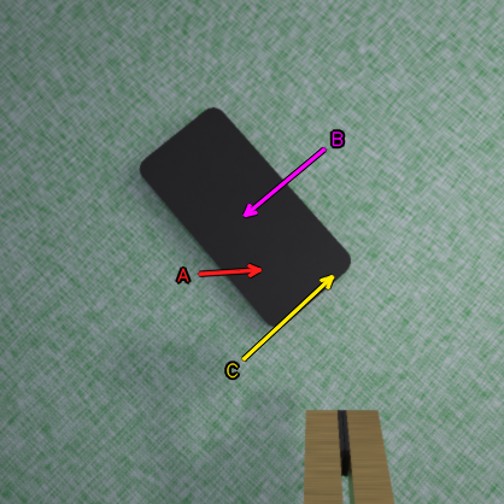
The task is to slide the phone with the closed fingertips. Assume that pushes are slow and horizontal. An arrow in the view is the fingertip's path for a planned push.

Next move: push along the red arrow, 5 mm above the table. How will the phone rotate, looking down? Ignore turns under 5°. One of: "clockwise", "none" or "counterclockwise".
counterclockwise
